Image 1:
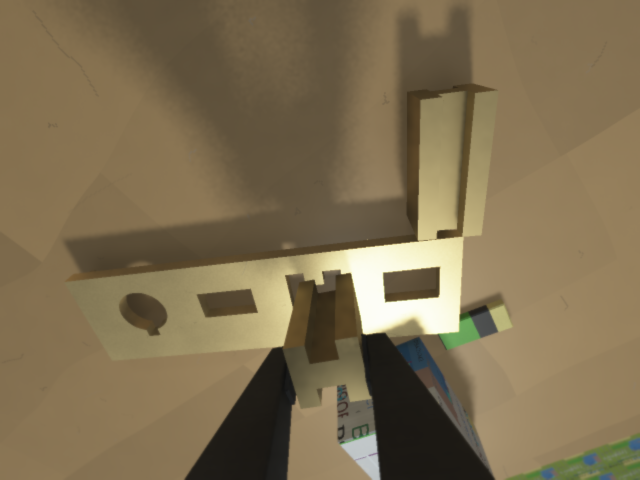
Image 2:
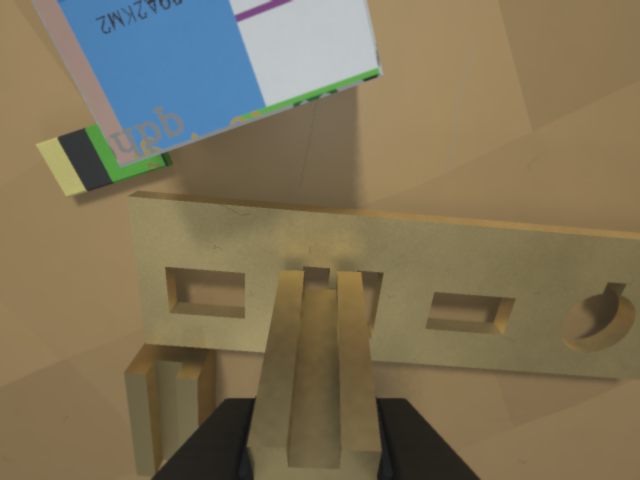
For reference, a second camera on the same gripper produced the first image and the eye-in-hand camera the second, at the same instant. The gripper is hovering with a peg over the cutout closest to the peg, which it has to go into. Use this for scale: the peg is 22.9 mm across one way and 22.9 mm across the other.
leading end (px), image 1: (330, 300)
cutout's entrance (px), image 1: (316, 294)
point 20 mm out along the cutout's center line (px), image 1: (314, 325)
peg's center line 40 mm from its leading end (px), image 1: (328, 356)
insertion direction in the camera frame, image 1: [0.04, -0.50, 0.87]
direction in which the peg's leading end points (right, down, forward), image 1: [0.06, -0.32, 0.94]
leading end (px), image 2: (320, 301)
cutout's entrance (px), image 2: (339, 303)
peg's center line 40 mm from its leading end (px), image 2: (315, 432)
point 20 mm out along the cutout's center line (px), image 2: (343, 345)
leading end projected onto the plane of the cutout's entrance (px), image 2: (320, 296)
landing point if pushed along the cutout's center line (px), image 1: (330, 297)
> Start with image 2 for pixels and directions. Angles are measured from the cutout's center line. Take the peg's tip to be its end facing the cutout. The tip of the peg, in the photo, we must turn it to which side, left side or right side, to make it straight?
left
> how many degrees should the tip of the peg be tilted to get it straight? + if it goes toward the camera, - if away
-11°
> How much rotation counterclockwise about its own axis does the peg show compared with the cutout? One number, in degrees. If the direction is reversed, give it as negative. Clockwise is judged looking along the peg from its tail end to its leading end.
+5
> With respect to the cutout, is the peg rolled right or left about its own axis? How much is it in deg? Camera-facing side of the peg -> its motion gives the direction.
left, 5°
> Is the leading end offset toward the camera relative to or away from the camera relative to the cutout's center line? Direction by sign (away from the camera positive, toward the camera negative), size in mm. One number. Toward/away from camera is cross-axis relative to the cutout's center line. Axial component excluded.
-2.9
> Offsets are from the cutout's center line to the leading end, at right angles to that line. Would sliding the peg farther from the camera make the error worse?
No
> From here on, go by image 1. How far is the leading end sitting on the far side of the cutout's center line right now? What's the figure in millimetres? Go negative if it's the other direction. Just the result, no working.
+1.0
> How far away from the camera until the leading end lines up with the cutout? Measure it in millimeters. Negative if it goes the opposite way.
-1.0
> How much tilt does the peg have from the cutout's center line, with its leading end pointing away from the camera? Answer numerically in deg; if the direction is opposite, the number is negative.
+11
